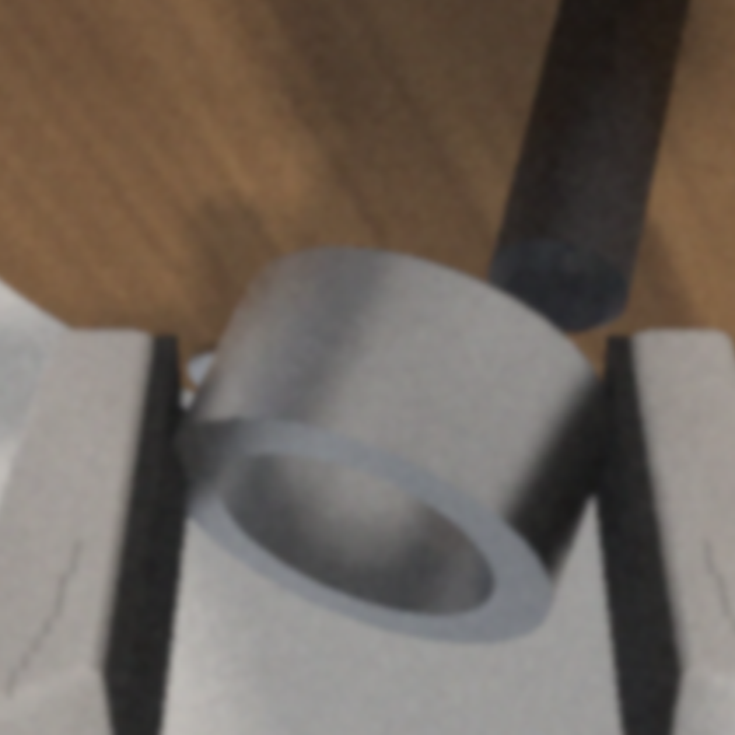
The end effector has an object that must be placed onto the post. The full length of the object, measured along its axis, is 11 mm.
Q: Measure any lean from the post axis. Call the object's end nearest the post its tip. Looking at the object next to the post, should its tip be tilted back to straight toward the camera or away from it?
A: Its tip should be tilted back away from the camera.

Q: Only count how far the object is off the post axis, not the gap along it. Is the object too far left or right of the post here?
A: left

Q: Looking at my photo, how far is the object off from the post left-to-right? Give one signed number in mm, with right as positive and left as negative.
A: -6.1 mm

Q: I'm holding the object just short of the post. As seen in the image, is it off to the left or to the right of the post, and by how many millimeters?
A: To the left, 6.1 mm

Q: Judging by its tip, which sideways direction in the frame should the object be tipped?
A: Left

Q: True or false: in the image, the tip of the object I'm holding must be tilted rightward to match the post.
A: False
